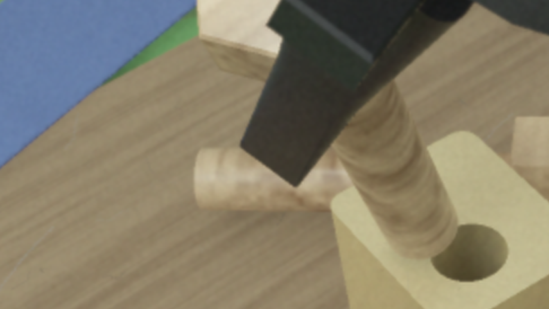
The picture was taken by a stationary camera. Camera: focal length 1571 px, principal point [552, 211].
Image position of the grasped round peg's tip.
[421, 225]

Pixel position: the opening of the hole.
[469, 252]

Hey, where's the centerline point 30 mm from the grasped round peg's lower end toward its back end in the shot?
[377, 141]

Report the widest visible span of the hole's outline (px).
79 px

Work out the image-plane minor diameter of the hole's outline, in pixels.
58 px

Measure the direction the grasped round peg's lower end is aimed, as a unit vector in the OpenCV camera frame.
[0.16, 0.45, 0.88]

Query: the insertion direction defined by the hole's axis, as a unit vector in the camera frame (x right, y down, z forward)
[0.03, 0.69, 0.72]

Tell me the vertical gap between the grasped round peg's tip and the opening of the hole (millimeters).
3.3 mm

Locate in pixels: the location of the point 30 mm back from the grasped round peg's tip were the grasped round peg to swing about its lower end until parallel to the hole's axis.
[404, 97]

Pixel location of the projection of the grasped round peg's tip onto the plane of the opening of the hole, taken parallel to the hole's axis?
[422, 238]

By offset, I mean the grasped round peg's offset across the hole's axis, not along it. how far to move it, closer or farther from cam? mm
closer, 4.6 mm

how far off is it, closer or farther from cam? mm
farther, 4.6 mm

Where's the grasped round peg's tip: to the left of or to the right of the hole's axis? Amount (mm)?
left, 7.8 mm

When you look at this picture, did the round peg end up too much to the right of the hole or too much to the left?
left

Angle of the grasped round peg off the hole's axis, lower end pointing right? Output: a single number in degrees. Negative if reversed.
10

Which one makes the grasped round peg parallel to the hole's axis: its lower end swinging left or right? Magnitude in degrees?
left, 10°

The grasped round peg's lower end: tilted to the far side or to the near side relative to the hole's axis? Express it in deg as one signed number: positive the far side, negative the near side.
16

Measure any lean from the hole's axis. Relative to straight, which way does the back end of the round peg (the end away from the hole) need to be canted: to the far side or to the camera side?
Far side

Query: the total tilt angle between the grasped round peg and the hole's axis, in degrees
18°
